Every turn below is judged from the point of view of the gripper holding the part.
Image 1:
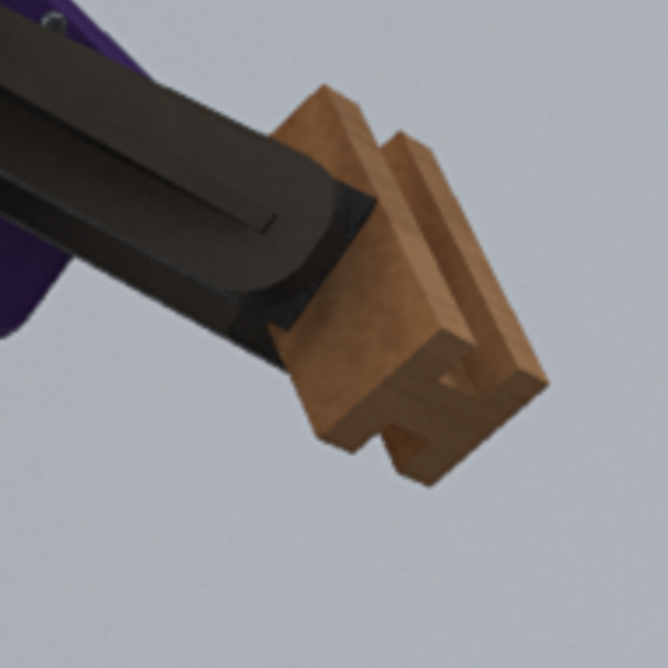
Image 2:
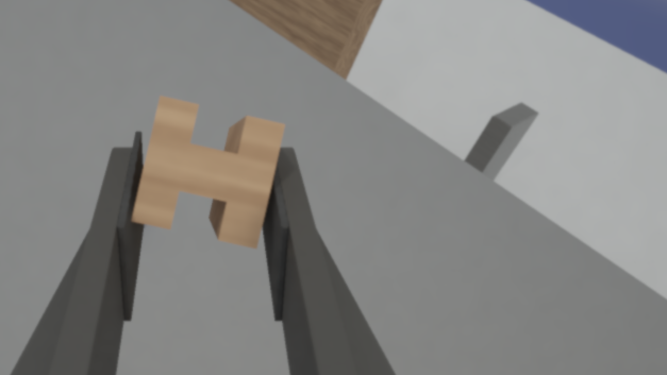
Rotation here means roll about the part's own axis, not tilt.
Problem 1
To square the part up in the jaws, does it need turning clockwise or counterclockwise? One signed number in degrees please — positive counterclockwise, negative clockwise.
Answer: 13
